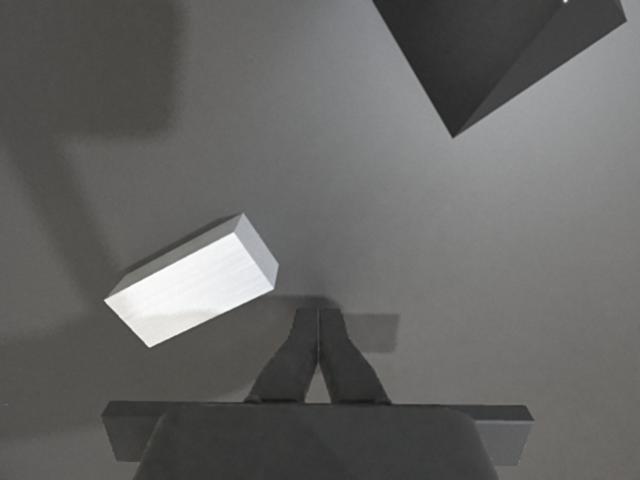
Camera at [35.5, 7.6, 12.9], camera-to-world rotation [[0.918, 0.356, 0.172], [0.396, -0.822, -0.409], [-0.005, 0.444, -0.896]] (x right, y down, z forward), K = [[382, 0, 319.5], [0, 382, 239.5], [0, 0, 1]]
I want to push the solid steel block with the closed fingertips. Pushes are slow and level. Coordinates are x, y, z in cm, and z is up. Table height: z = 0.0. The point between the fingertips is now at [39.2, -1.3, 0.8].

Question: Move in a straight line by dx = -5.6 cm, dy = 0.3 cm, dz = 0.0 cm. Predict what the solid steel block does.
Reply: It slides, and turns counterclockwise by about 45° (seen from above).
